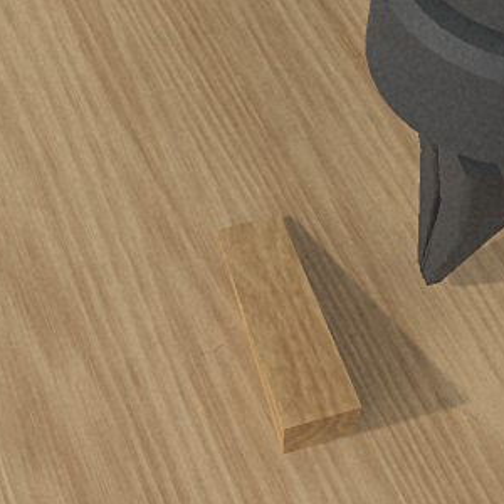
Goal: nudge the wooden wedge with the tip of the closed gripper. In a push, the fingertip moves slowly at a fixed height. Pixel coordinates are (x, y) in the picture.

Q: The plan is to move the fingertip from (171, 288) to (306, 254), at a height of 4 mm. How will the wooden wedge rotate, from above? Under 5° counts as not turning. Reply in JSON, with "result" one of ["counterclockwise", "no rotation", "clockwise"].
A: {"result": "clockwise"}
